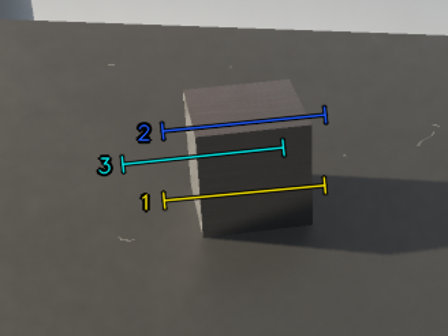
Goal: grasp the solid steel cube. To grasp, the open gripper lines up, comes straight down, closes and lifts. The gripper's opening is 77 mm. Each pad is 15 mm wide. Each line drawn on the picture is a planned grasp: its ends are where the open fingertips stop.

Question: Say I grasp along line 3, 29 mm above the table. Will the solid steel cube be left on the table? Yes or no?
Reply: Yes
